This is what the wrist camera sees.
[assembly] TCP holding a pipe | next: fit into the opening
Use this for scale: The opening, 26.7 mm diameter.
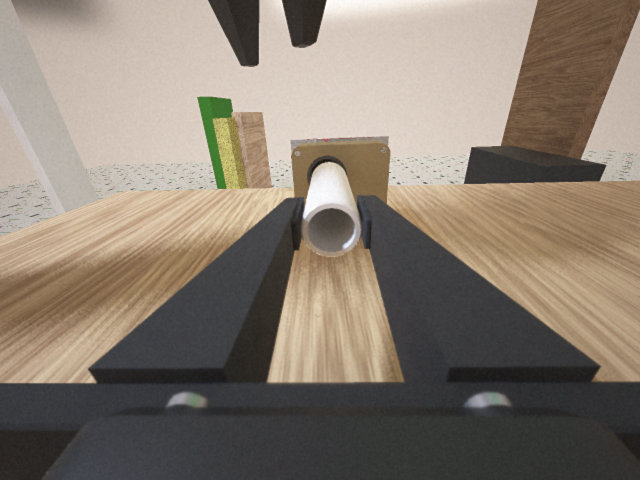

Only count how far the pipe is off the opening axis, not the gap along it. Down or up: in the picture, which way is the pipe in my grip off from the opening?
up
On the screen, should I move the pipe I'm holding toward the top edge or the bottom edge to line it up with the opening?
bottom
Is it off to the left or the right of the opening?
right
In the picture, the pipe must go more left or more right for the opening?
More left
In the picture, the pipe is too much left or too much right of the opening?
Too much right
